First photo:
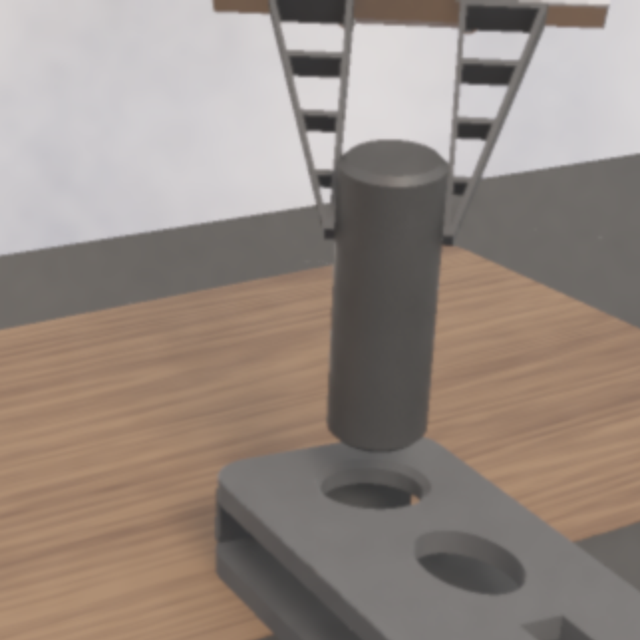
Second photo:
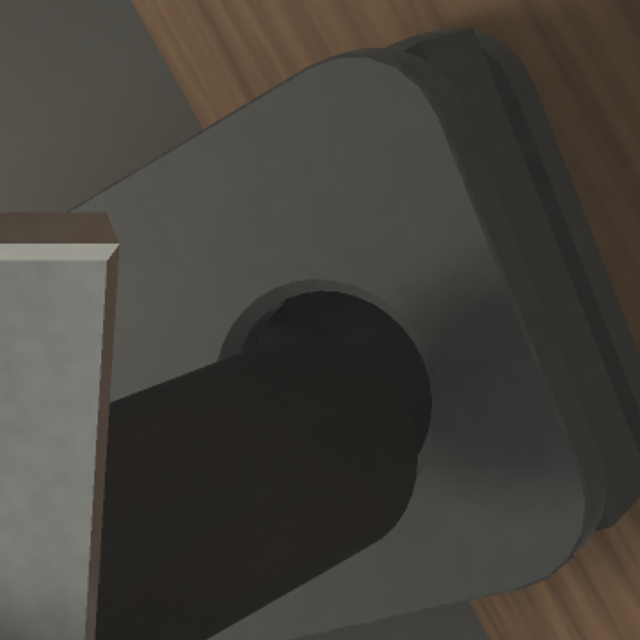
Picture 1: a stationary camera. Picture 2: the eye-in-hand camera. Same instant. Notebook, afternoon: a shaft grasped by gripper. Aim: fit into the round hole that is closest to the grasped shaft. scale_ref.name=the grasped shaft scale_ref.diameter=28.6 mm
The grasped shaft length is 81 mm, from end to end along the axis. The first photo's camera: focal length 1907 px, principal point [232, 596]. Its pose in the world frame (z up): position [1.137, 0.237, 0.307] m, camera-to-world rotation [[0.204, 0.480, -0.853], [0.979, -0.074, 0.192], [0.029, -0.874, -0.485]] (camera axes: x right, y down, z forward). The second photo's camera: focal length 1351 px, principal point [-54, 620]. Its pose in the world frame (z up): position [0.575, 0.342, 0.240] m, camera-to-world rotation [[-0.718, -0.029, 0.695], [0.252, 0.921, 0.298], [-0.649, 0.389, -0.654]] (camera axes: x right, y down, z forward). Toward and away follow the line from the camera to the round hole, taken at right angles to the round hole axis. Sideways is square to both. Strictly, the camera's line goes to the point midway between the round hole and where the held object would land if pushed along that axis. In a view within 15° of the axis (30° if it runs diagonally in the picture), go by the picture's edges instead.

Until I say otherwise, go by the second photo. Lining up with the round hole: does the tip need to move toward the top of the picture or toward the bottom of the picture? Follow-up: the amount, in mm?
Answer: 4.7 mm up
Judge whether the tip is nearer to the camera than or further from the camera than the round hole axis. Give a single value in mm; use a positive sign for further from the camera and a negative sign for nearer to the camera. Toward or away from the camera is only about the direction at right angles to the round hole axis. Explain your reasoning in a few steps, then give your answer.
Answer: The second photo: tip at [322, 442], round hole at [321, 401]
The first photo: tip at [376, 429], round hole at [372, 483]
Let g be the gap along the axis, d the offset away from the second photo's camera, and s the offset downward in the second photo
s ≈ 4.7 mm
In the second photo it looks 2.5 mm out along the axis: 0.52 g + 0.85 d - 0.02 s = 2.5
In the first photo it looks 15.2 mm out along the axis: 0.9 g - 0.32 d + 0.29 s = 15.2
Solving: g = 13.5 mm, d = -5.2 mm
=> -5.2
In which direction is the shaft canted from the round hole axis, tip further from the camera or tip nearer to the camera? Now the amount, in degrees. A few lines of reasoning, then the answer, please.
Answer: If it were straight, the shaft would be seen about 32° from end-on
It's seen about 37° from end-on
Its back end leans 37 - 32 = 5° further from the camera, so its tip points nearer to the camera
=> 5 deg nearer
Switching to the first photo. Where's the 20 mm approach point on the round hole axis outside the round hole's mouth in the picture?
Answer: [377, 418]
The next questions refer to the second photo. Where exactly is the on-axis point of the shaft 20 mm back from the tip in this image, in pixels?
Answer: [226, 488]
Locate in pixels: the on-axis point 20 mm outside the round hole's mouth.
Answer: [247, 446]
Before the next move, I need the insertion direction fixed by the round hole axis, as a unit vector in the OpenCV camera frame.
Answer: [0.65, -0.39, 0.65]
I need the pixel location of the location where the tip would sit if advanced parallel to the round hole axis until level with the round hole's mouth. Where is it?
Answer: [369, 412]
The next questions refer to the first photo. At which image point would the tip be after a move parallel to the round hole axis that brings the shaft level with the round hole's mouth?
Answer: [373, 472]
